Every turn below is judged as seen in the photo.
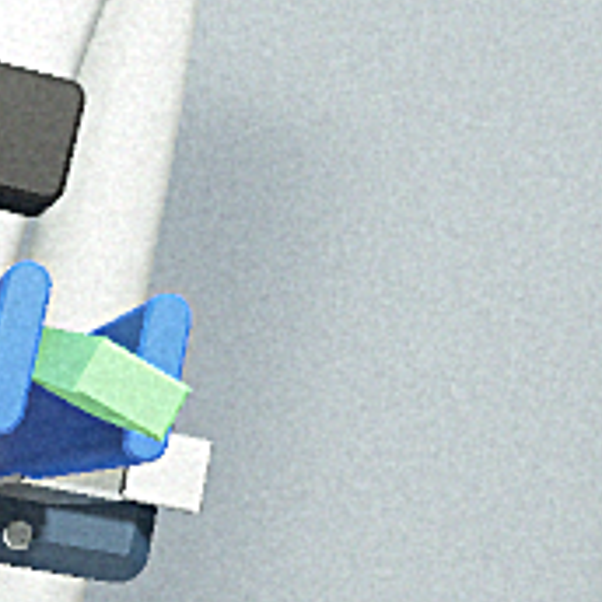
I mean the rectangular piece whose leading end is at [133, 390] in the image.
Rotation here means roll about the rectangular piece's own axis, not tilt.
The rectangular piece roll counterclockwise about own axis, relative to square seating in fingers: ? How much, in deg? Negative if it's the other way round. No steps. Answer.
-17

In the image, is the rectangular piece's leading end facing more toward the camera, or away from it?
toward
